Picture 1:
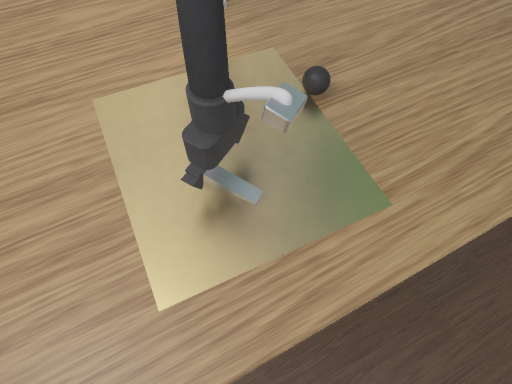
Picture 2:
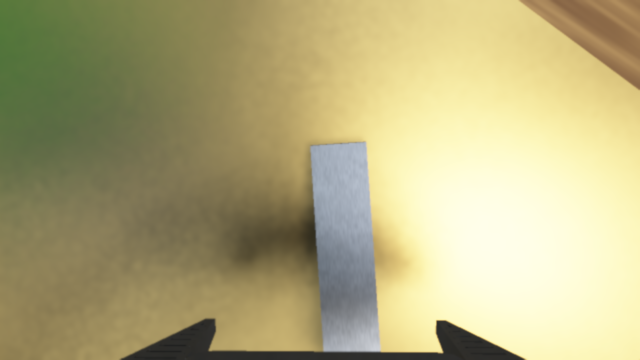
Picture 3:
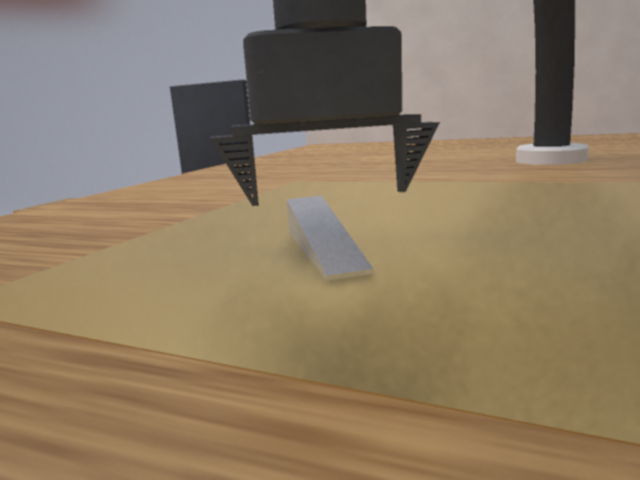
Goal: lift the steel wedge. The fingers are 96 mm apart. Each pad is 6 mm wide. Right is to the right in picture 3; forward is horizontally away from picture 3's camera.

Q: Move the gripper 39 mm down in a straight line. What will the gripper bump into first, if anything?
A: The table
